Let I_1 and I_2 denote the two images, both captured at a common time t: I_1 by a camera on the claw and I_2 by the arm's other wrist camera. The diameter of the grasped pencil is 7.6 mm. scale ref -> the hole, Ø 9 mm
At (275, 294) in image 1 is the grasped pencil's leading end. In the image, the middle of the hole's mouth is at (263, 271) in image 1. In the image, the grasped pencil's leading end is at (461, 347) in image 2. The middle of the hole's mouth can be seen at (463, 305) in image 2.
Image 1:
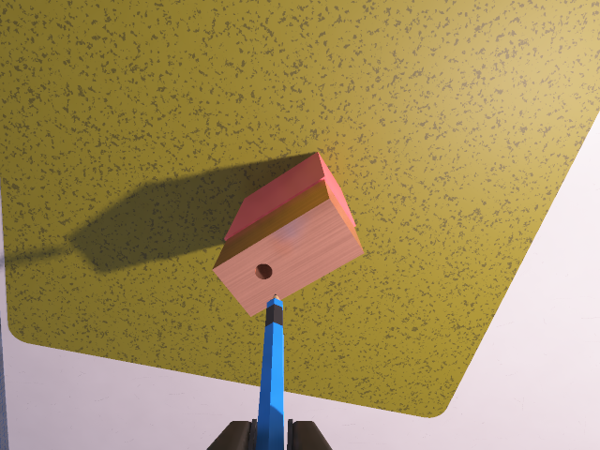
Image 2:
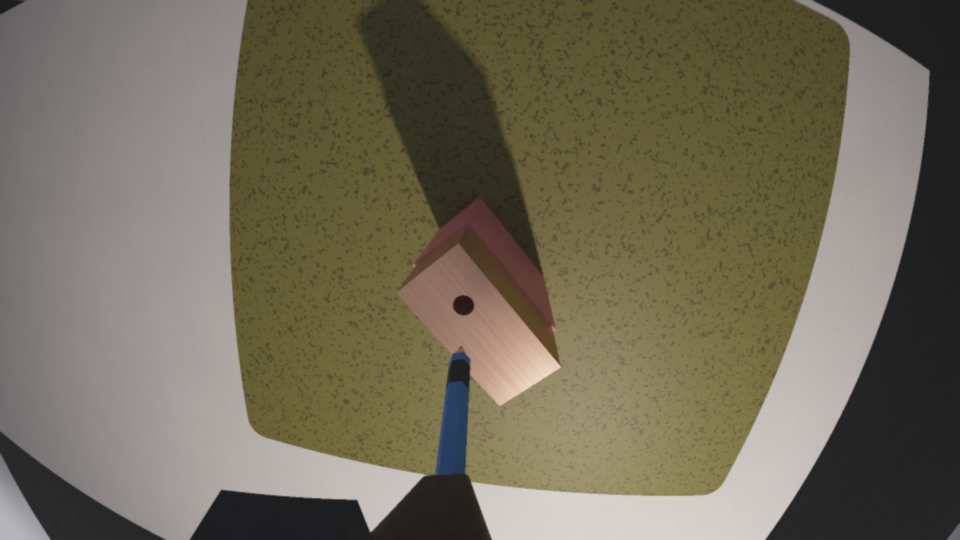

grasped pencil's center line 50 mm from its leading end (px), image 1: (272, 372)
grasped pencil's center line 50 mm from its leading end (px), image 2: (453, 436)
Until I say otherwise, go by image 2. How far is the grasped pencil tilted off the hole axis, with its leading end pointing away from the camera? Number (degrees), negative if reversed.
-2
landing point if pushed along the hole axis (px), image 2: (466, 321)
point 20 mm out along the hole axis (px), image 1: (259, 292)
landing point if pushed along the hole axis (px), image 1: (278, 270)
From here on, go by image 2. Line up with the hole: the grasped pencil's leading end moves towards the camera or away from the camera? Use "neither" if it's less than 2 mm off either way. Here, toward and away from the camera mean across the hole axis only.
towards
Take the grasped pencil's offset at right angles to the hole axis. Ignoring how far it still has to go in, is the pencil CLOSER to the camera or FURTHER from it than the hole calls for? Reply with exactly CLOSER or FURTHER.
FURTHER
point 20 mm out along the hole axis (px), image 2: (458, 325)
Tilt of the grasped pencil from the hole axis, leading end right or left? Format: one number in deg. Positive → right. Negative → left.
-4
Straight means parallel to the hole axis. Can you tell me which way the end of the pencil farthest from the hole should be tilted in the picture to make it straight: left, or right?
Left
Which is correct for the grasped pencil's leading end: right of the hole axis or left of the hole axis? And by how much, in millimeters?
right, 3.1 mm
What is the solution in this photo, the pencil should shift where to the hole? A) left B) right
A
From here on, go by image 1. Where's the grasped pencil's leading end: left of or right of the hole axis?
right
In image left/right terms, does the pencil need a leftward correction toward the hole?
Yes
